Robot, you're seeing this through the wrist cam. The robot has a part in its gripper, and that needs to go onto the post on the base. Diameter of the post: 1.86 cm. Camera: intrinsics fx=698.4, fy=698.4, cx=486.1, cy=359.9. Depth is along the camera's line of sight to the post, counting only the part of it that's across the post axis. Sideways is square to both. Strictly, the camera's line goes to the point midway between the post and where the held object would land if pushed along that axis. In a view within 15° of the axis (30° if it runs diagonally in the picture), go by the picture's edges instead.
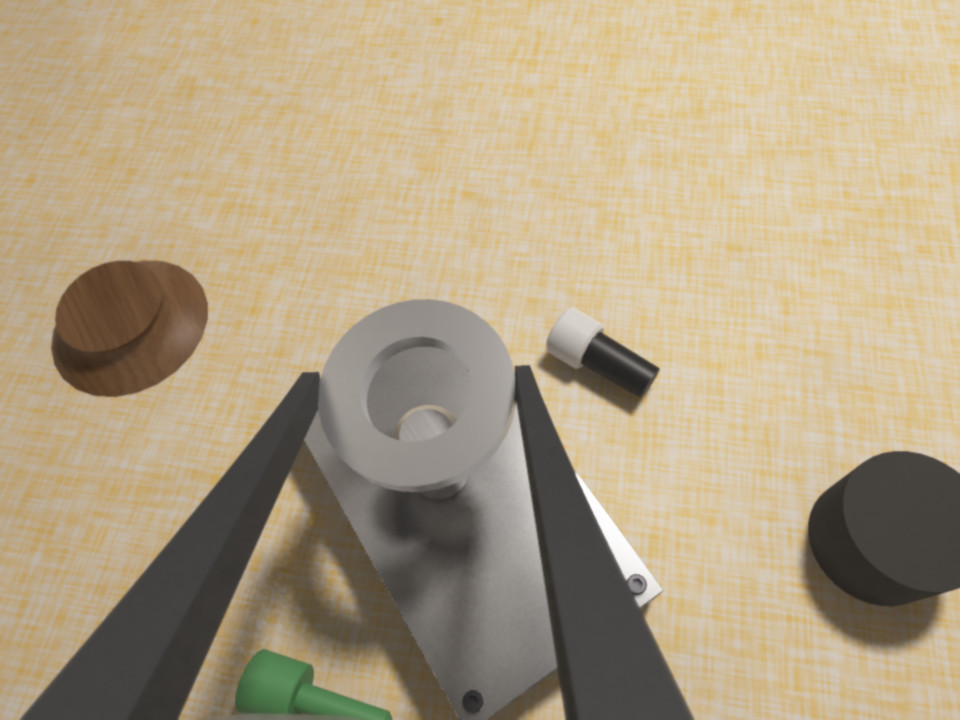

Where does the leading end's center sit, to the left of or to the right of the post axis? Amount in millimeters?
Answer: Right, 1.8 mm

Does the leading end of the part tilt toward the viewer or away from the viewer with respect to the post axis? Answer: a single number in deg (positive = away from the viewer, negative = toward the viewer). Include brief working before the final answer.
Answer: Leading end at [420, 396]
10 mm back along its center line: [412, 381]
If it were straight, that would be at [414, 379]
The difference has a component of 1.5 px toward the viewer
At about 3.72 px/mm, that's 1.5 / 3.72 = 0.4 mm
Its top leans asin(0.4 / 10) = 2° that way, so its leading end points away from the viewer
Answer: 2

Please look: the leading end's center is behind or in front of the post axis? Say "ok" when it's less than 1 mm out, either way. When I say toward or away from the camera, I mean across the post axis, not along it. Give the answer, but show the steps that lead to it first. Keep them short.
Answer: Leading end at [420, 396], post at [426, 433]
Gap along the axis ≈ 14.3 mm
Pushed straight on, it lands at [427, 417]
Its miss has a component of 14.9 px away from the viewer
Scale that way ≈ 3.42 px/mm
Offset = 14.9 / 3.42 = 4.4 mm
Answer: Behind

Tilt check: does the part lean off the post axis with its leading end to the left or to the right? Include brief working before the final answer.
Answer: Leading end at [420, 396]
10 mm back along its center line: [412, 381]
If it were straight, that would be at [414, 379]
The difference has a component of 2.5 px to the left
At about 4.18 px/mm, that's 2.5 / 4.18 = 0.6 mm
Its top leans asin(0.6 / 10) = 3° that way, so its leading end points to the right
Answer: Right

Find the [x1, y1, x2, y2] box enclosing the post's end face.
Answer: [399, 408, 452, 459]

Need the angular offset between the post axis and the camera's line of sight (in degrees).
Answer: 22 deg
